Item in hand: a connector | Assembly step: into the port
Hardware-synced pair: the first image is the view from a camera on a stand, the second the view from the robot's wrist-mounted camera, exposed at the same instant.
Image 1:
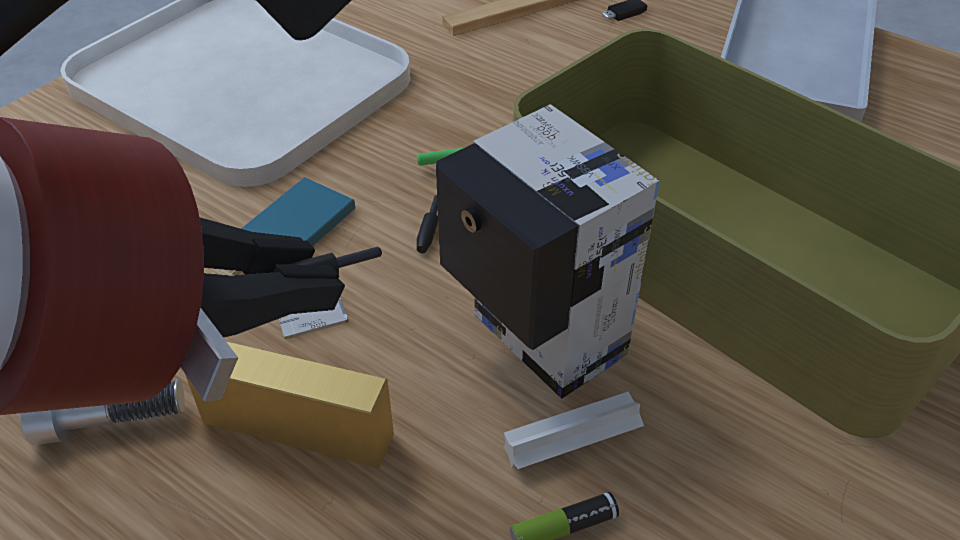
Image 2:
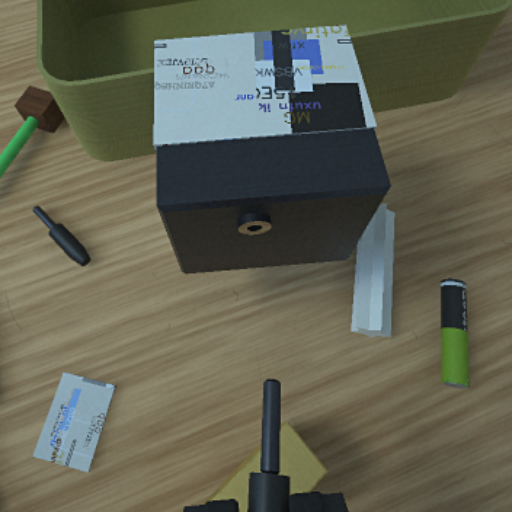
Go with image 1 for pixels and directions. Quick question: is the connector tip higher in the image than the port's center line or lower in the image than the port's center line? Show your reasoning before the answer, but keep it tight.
Tip at (380, 251), port at (468, 221)
Gap along the axis ≈ 40.6 mm
Pushed straight in, it lands at (467, 206)
Its miss has a component of 13.6 px toward the top of the picture
Scale that way ≈ 2.56 px/mm
Offset = 13.6 / 2.56 = 5.3 mm
Answer: Higher
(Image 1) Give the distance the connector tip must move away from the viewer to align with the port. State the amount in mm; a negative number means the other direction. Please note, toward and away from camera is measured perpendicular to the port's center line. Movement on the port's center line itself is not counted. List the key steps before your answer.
Image 1: tip at (380, 251), port at (468, 221)
Image 2: tip at (272, 380), port at (254, 228)
Let g be the gap along the axis, d the offset away from image 1's camera, and s the offset downward in image 1
s ≈ -5.3 mm
In image 1 it looks 34.0 mm out along the axis: 0.9 g + 0.44 d = 34.0
In image 2 it looks -0.1 mm across the axis (right is positive): -0.71 d + 0.7 s = -0.1
Solving: g = 40.3 mm, d = -5.1 mm
Answer: 5.1
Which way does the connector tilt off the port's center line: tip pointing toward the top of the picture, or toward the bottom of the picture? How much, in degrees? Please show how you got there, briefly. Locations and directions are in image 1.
Tip at (380, 251)
10 mm back along its center line: (355, 258)
If it were straight, that would be at (357, 262)
The difference has a component of 5.3 px toward the top of the picture
At about 2.75 px/mm, that's 5.3 / 2.75 = 1.9 mm
Its rear end leans asin(1.9 / 10) = 11° that way, so its tip points toward the bottom of the picture
Answer: Down, 11°
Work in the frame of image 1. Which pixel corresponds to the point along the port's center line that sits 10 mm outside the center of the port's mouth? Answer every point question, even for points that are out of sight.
(448, 232)
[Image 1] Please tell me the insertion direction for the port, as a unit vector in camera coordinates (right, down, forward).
[0.79, -0.44, 0.43]
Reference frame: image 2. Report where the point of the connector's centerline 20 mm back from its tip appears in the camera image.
(269, 486)
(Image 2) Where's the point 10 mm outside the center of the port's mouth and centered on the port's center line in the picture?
(258, 261)
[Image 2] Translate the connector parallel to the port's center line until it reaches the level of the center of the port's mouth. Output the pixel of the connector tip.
(253, 217)
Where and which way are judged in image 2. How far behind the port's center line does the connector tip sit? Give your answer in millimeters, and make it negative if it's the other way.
-7.4
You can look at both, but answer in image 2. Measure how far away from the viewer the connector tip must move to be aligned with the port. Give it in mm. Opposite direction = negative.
7.4
